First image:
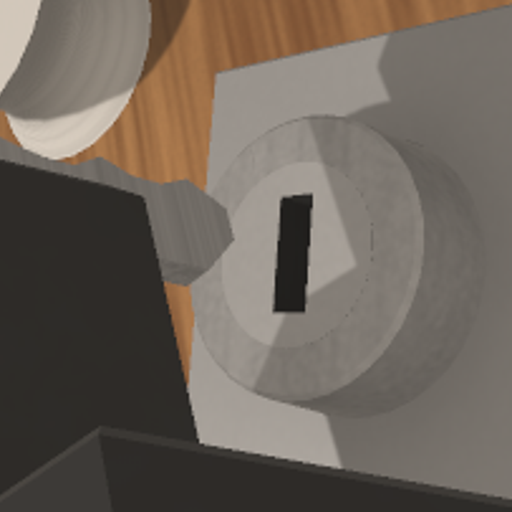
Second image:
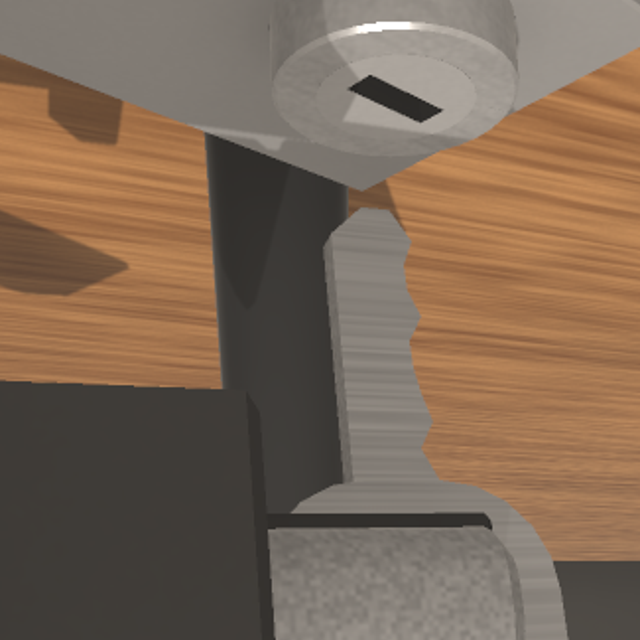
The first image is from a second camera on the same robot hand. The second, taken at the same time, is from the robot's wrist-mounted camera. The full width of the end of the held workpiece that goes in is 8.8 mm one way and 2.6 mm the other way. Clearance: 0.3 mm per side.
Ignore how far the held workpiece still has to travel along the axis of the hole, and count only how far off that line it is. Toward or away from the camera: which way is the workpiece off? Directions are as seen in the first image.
Toward the camera

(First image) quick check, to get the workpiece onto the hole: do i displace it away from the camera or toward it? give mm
away from the camera, 3.2 mm

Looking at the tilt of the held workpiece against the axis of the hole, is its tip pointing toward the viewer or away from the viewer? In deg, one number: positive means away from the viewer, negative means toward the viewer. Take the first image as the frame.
-5.4

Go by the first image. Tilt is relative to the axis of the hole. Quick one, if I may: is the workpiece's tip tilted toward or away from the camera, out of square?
Toward

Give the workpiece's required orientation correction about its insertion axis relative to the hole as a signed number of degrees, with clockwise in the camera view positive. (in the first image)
24.2°

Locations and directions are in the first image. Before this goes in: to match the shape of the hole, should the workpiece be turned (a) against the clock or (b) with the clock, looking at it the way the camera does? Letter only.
b

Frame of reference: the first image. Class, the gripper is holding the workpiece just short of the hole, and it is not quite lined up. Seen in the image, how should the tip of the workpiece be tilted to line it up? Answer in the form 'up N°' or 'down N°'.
down 4.0°

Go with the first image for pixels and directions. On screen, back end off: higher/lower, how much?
Lower, 4.0°

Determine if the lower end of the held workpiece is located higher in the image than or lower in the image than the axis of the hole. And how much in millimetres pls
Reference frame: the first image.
0.2 mm lower

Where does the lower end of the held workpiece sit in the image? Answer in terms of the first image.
[219, 232]

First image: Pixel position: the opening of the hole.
[293, 253]

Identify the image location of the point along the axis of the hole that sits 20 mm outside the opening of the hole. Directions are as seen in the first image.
[95, 189]

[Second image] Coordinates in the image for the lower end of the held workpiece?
[370, 216]

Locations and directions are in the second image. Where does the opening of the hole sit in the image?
[396, 99]

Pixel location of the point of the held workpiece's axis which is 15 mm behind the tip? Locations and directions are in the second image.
[386, 367]

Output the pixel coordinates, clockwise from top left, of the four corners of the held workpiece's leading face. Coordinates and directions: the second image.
[361, 207], [388, 210], [380, 224], [353, 221]

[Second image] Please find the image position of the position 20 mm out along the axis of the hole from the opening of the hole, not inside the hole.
[407, 307]

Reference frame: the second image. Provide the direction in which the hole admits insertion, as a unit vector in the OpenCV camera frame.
[-0.06, -0.98, 0.17]

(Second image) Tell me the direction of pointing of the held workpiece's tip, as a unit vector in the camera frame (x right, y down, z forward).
[-0.11, -0.96, 0.27]

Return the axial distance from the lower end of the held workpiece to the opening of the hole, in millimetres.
10.7

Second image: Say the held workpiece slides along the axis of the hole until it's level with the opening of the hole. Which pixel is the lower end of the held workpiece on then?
[365, 107]

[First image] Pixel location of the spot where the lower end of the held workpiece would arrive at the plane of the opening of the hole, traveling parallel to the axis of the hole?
[322, 266]
